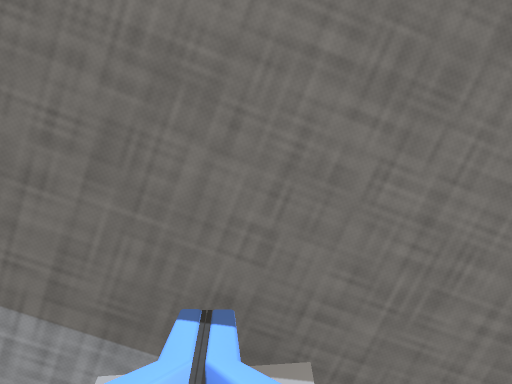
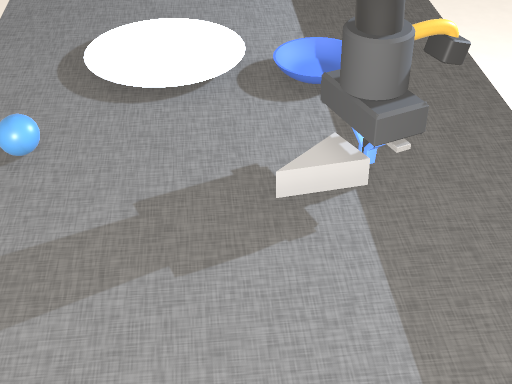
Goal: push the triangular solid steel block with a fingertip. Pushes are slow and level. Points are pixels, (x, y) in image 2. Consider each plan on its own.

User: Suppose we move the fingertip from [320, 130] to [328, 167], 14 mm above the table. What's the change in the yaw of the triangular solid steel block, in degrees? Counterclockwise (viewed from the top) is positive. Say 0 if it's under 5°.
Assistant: -25

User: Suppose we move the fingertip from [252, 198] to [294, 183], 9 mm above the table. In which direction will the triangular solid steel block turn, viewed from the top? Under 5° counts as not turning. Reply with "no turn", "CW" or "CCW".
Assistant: no turn
